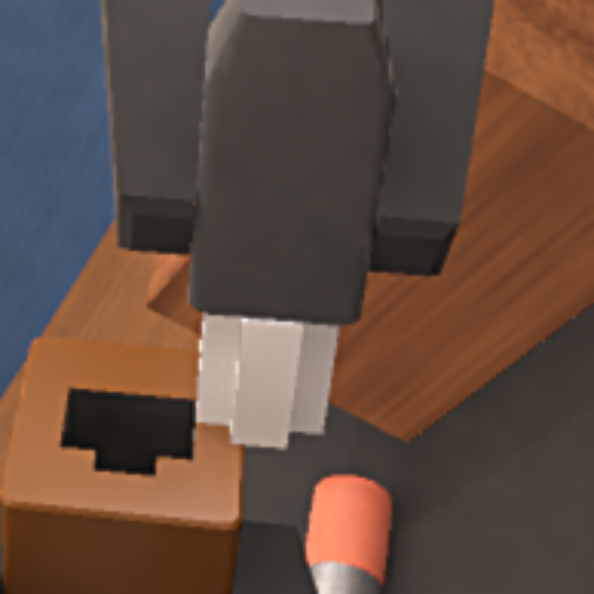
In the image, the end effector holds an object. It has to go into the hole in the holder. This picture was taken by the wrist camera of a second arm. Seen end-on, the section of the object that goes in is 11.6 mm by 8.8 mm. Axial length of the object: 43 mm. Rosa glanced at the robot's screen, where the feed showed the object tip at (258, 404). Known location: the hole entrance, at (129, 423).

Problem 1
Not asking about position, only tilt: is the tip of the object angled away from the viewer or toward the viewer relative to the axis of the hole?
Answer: toward

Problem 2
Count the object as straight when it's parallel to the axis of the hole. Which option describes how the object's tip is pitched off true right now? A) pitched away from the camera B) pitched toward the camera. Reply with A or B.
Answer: B

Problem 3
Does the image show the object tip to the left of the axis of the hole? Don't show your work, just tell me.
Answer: no

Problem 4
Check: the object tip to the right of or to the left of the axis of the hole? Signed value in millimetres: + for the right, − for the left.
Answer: 12

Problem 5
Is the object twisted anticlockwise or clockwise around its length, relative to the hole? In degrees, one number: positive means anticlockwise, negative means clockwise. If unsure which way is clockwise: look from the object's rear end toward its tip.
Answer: 0

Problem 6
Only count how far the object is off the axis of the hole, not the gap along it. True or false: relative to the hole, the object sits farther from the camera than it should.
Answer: True

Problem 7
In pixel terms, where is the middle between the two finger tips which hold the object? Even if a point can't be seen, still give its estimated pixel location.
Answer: (281, 245)

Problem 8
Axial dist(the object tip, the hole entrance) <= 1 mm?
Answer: yes

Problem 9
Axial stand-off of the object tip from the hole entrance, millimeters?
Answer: 0 mm

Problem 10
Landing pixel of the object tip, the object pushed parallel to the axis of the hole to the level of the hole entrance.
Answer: (258, 406)

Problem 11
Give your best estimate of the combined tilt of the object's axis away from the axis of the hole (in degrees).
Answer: 4
